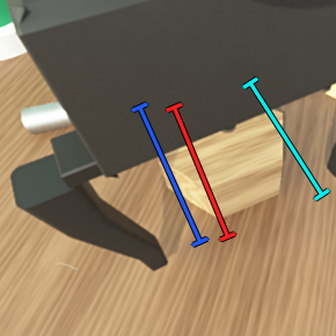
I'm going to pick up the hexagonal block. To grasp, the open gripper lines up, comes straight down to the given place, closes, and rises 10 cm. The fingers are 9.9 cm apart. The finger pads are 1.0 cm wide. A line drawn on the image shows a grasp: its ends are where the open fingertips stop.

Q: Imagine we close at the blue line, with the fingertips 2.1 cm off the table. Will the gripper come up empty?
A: Yes.
